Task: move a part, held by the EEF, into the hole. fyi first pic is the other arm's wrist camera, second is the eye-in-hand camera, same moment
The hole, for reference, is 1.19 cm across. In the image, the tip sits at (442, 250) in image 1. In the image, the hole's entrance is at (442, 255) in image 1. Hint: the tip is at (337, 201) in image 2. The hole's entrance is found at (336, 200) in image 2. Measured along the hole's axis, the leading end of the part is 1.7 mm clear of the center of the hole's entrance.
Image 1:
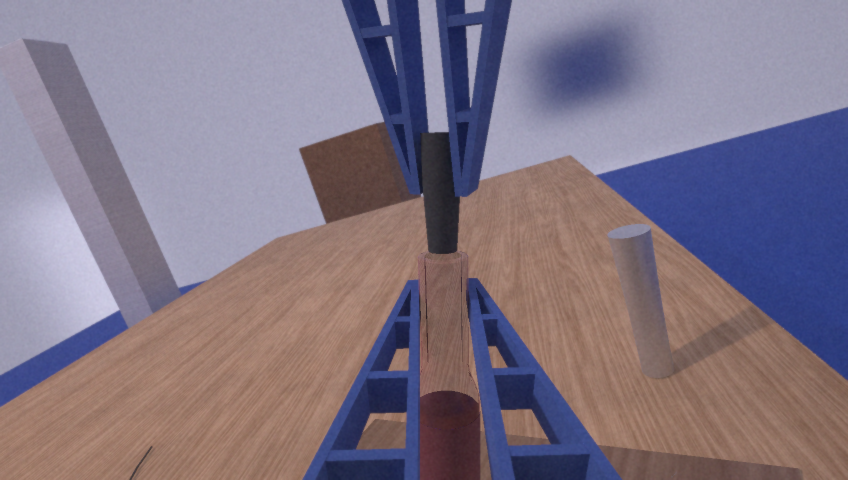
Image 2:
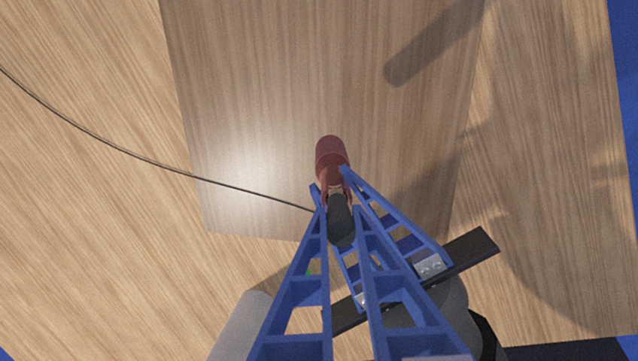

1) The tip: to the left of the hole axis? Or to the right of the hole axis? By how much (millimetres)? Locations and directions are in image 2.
0.0 mm
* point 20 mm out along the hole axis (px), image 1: (441, 193)
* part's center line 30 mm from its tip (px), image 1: (440, 155)
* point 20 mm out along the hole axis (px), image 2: (338, 215)
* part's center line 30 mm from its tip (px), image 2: (340, 227)
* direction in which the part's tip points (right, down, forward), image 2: [-0.01, -0.32, 0.95]
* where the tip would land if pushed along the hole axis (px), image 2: (336, 200)
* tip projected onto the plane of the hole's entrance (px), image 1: (442, 255)
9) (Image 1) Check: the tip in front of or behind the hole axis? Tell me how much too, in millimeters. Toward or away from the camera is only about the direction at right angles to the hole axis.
0.0 mm
